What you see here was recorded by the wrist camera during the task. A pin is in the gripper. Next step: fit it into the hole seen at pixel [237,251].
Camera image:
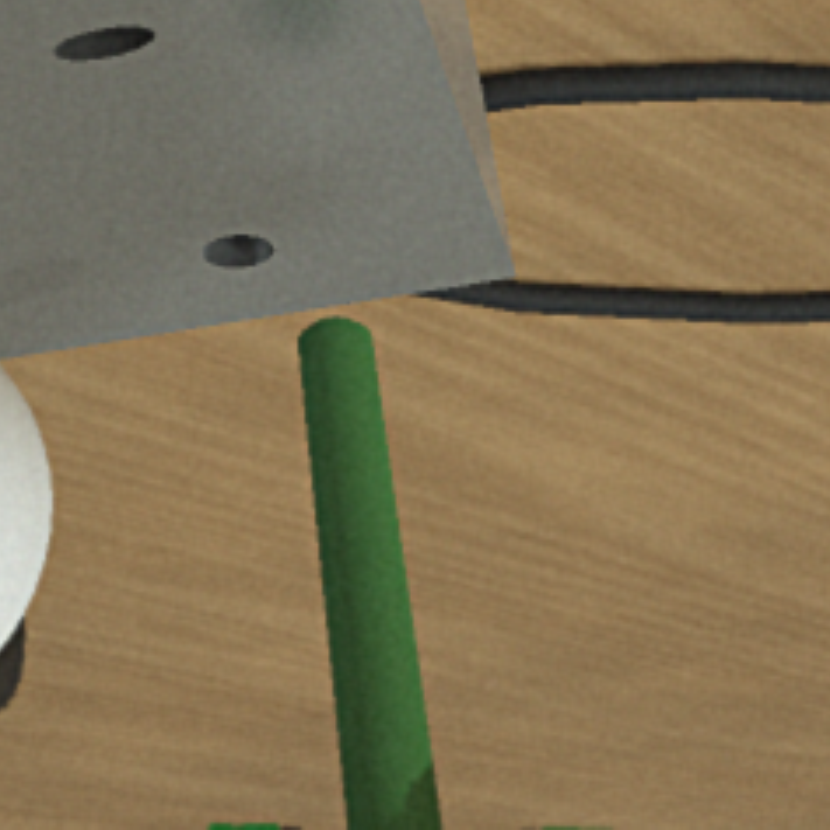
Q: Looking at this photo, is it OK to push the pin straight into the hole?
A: No. Swing the pin's tail end 12 deg away from the camera, pivoting on its tip. Move the pin 6 mm left and 11 mm away from the camera. Then guide it straight in.
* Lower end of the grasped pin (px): (333, 331)
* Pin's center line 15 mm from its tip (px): (362, 563)
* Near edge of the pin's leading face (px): (332, 316)
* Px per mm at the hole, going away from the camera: 6.5
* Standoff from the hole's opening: 11 mm
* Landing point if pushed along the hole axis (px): (315, 170)
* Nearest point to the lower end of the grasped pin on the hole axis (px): (249, 403)
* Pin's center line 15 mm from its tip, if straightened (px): (362, 586)
